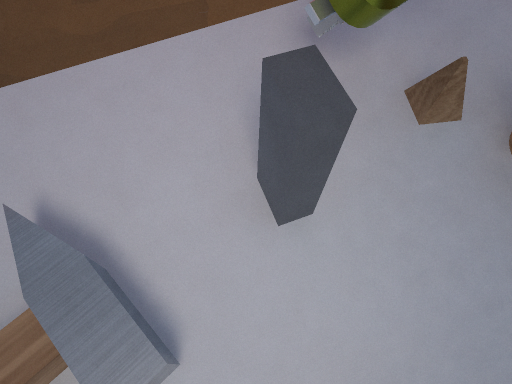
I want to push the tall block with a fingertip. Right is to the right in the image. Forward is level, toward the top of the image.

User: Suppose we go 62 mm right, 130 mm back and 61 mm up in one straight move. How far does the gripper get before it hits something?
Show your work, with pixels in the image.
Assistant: Path of the gripper's tip: (319, 23) to (511, 101)
Height above the table: 24 mm to 86 mm
Nothing is in the way.
Answer: All the way
